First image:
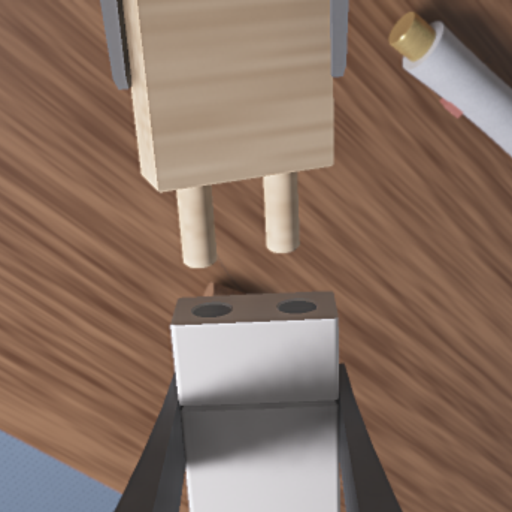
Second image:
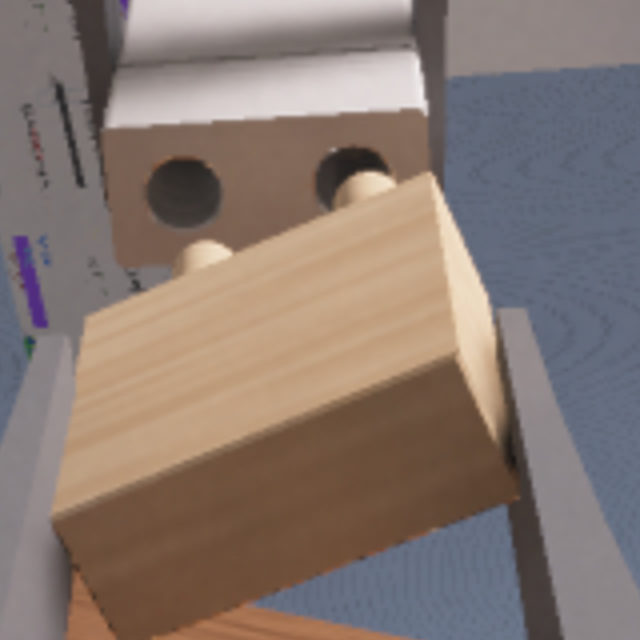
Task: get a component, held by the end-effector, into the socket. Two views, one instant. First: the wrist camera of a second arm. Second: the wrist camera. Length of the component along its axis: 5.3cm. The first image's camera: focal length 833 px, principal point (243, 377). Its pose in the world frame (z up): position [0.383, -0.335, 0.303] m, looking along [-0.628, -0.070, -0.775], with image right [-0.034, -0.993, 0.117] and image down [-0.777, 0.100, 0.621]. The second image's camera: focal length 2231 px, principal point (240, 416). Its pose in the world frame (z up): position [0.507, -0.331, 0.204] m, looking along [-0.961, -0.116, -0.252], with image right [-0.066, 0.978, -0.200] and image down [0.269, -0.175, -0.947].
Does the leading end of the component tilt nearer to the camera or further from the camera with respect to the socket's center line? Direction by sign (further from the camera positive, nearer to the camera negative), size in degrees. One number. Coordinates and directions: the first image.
2

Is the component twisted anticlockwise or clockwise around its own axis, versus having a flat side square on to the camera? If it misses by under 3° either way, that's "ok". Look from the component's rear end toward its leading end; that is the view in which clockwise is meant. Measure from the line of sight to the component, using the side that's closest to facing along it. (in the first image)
Anticlockwise

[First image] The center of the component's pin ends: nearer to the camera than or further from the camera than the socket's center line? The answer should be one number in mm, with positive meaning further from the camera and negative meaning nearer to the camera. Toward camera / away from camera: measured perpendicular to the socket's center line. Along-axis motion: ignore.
0.7

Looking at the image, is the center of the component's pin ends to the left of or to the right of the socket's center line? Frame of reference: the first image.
Left

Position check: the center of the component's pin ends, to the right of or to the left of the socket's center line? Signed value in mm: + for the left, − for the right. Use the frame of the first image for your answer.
1.7

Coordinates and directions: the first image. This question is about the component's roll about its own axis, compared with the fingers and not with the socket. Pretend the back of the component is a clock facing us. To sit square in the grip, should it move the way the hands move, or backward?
It should move the way the hands move, 21°.

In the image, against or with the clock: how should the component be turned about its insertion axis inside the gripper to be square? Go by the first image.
with the clock

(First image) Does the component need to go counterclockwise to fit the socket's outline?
No

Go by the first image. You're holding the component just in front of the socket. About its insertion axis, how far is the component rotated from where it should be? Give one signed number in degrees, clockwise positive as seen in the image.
-21°
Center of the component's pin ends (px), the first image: (242, 255)
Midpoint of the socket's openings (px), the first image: (254, 307)
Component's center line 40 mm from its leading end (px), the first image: (227, 27)
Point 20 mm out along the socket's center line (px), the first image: (248, 205)
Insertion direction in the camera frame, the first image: [0.06, 0.90, 0.44]
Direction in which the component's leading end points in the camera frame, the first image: [0.06, 0.88, 0.47]
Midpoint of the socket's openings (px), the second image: (268, 189)
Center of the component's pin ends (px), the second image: (286, 236)
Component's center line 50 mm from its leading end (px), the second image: (285, 488)
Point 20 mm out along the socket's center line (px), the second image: (266, 275)
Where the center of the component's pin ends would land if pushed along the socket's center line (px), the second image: (286, 193)
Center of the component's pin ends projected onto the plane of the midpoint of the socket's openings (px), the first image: (245, 306)

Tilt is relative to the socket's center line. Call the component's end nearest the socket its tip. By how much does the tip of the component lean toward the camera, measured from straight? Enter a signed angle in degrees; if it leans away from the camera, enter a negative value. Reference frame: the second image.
-2°

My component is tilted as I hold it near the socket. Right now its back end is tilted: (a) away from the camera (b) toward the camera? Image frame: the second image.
b
